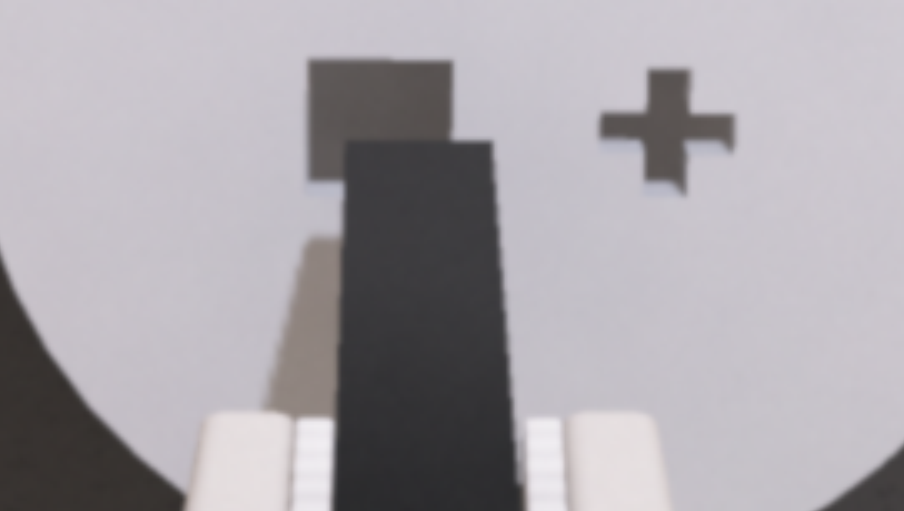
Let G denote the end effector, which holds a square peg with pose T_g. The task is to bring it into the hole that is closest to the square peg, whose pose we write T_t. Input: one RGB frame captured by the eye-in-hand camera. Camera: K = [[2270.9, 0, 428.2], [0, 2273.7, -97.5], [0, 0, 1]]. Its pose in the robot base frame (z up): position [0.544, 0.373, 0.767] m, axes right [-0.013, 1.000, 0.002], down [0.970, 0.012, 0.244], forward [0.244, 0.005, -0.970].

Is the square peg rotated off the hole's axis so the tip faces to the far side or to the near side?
near side
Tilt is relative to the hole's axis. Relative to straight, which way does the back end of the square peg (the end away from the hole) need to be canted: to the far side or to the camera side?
Camera side
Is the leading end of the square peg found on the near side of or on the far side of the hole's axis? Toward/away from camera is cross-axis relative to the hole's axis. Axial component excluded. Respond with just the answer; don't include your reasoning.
far side
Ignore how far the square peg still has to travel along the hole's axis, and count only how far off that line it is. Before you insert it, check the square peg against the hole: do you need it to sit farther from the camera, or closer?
Closer
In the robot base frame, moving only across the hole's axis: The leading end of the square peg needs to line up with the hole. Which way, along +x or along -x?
-x
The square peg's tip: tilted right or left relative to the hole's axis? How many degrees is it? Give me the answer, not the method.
left, 1 degree
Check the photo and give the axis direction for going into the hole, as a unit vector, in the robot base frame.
[0.00, 0.00, -1.00]
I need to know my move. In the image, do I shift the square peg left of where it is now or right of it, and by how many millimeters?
Left of it, 2.6 mm
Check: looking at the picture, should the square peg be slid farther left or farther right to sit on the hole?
Farther left
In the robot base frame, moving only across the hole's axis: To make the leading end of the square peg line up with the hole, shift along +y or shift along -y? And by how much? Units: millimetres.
-y, 2.6 mm
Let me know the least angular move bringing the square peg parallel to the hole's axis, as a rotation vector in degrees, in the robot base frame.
[1, -11, 0]
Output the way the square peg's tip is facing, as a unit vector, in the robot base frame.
[-0.20, -0.02, -0.98]
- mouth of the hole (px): (379, 129)
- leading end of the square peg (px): (418, 200)
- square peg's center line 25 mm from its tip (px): (424, 464)
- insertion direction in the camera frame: [0.00, -0.24, 0.97]
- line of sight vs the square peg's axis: 33 degrees
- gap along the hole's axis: 7.1 mm
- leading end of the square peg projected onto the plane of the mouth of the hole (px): (419, 159)
